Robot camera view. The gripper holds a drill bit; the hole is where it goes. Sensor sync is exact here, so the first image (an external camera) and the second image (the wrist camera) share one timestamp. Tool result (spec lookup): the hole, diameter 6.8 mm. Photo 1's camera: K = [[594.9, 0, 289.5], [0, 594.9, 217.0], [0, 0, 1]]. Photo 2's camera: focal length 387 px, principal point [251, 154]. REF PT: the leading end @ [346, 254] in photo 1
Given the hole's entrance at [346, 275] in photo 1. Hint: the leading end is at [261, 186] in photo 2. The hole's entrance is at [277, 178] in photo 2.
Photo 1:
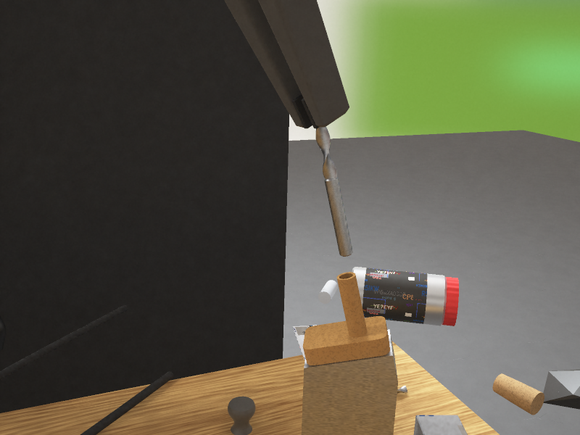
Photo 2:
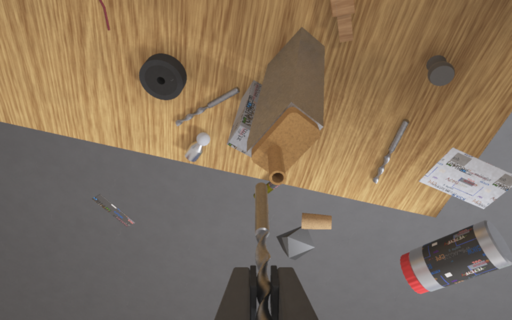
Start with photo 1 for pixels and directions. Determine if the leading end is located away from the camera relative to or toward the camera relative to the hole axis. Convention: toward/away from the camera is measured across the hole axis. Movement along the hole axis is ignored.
toward
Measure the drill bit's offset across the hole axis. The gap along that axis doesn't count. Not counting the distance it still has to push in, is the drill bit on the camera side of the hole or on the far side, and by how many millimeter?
On the camera side, 10 mm.
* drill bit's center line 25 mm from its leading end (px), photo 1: [336, 205]
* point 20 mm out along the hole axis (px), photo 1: [338, 239]
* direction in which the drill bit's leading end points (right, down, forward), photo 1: [0.21, 0.94, 0.27]
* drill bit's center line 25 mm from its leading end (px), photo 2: [261, 215]
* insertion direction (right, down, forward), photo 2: [0.00, -0.47, 0.88]
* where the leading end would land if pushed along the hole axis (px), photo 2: [260, 172]
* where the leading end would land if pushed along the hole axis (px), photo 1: [352, 282]
